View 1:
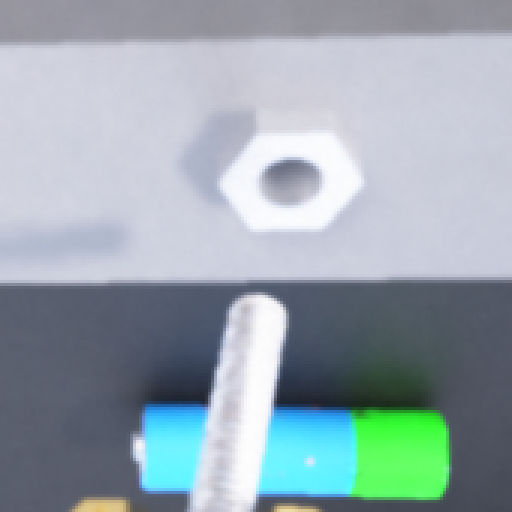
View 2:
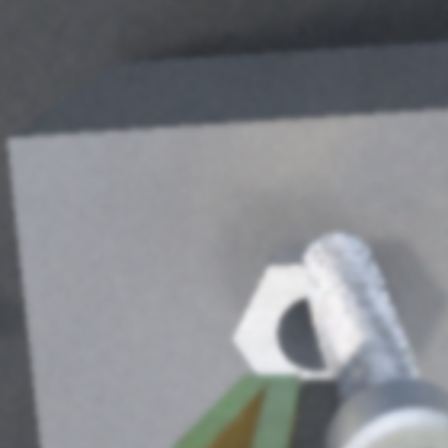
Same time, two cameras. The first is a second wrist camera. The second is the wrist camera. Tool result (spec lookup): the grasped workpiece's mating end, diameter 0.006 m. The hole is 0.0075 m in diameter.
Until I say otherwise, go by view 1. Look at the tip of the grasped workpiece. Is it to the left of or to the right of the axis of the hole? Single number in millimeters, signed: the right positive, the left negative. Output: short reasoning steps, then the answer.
Tip at [258, 314], hole at [290, 182]
Gap along the axis ≈ 10.2 mm
Pushed straight in, it lands at [252, 247]
Its miss has a component of 44.1 px to the left
Scale that way ≈ 9.26 px/mm
Offset = 44.1 / 9.26 = 4.8 mm
So: -4.8

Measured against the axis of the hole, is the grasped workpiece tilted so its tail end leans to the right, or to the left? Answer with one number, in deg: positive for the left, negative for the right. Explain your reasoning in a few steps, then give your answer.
Tip at [258, 314]
20 mm back along its center line: [230, 457]
If it were straight, that would be at [270, 462]
The difference has a component of 39.2 px to the left
At about 10.31 px/mm, that's 39.2 / 10.31 = 3.8 mm
Its tail end leans asin(3.8 / 20) = 11° that way, so its tip points to the right
So: 11

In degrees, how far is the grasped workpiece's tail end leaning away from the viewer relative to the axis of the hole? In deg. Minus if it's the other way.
-2

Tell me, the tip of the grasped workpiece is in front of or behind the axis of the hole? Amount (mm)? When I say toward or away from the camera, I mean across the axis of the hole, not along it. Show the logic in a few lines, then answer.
View 1: tip at [258, 314], hole at [290, 182]
View 2: tip at [336, 265], hole at [316, 334]
Let g be the gap along the axis, d the offset away from view 1's camera, and s the offset to the right in view 1
s ≈ -4.8 mm
In view 1 it looks 13.5 mm out along the axis: 0.67 g + 0.74 d + 0.02 s = 13.5
In view 2 it looks -5.9 mm out along the axis: 0.36 g - 0.83 d + 0.44 s = -5.9
Solving: g = 10.3 mm, d = 9.0 mm
So: 9.0 mm behind

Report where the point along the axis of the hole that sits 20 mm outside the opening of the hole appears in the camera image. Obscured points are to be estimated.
[306, 318]

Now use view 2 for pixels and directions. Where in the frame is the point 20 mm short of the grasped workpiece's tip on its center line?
[365, 349]

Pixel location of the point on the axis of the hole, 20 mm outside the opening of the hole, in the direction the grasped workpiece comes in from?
[289, 423]

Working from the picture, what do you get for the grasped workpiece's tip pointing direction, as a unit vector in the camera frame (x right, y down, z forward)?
[-0.22, -0.13, 0.97]

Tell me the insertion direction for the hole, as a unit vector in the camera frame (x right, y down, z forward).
[-0.02, -0.13, 0.99]

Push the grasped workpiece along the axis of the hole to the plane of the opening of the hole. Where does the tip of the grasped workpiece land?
[347, 230]
